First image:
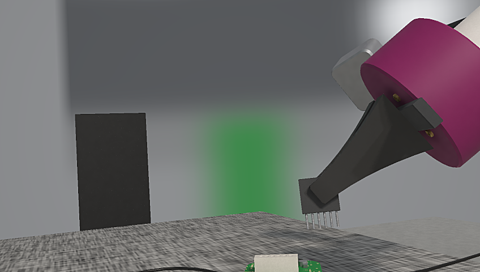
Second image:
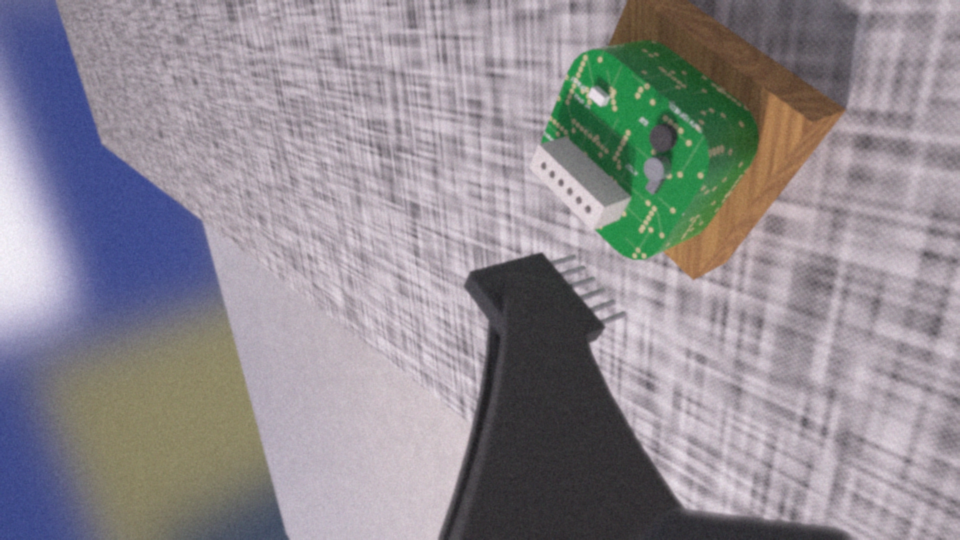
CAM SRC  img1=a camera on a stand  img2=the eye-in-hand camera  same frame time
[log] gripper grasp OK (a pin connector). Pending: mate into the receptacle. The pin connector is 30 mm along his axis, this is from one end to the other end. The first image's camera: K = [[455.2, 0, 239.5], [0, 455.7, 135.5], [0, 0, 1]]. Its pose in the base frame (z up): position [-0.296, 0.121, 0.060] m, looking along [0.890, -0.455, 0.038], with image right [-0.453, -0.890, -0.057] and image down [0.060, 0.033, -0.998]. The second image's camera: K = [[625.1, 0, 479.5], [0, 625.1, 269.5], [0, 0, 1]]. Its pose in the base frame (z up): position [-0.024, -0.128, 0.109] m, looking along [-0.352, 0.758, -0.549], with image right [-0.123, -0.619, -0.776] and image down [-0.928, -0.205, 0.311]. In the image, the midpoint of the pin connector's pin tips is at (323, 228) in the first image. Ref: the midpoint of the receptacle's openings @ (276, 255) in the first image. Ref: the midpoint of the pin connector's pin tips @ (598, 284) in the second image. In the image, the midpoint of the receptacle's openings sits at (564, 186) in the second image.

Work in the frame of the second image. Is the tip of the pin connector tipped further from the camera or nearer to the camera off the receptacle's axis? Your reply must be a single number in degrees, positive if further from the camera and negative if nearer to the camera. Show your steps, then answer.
If it were straight, the pin connector would be seen about 47° from end-on
It's seen about 44° from end-on
Its back end leans 47 - 44 = 3° nearer to the camera, so its tip points further from the camera
So: +3
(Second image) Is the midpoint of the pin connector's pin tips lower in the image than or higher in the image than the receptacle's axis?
lower
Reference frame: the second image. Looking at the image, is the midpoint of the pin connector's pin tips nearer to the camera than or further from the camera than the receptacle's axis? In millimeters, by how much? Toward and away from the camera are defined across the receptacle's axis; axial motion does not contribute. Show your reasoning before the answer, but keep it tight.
The second image: tip at (598, 284), receptacle at (564, 186)
The first image: tip at (323, 228), receptacle at (276, 255)
Let g be the gap along the axis, d the offset away from the second image's camera, and s the offset downward in the second image
s ≈ 24.4 mm
In the second image it looks -0.4 mm out along the axis: 0.73 g + 0.68 d - 0.07 s = -0.4
In the first image it looks 14.5 mm out along the axis: 0.98 g - 0.18 d - 0.12 s = 14.5
Solving: g = 15.1 mm, d = -14.3 mm
So: 14.3 mm nearer
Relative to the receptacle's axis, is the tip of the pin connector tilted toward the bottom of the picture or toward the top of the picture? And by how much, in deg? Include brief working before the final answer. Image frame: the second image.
Tip at (598, 284)
20 mm back along its center line: (531, 307)
If it were straight, that would be at (532, 316)
The difference has a component of 9.3 px toward the top of the picture
At about 4.95 px/mm, that's 9.3 / 4.95 = 1.9 mm
Its back end leans asin(1.9 / 20) = 5° that way, so its tip points toward the bottom of the picture
So: 5 degrees down
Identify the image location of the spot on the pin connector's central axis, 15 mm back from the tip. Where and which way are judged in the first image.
(319, 202)
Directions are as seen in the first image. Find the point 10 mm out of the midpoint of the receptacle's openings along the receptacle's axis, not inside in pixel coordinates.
(275, 238)
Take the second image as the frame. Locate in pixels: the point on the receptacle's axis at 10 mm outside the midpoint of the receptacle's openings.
(536, 196)
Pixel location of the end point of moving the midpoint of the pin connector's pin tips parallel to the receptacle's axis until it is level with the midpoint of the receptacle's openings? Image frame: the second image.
(642, 263)
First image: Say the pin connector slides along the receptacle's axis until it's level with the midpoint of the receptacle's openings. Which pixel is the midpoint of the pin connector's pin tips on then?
(324, 254)
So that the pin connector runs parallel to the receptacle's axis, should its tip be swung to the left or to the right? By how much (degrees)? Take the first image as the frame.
3 degrees left
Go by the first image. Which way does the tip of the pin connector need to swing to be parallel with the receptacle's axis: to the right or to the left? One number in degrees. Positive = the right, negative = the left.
-3
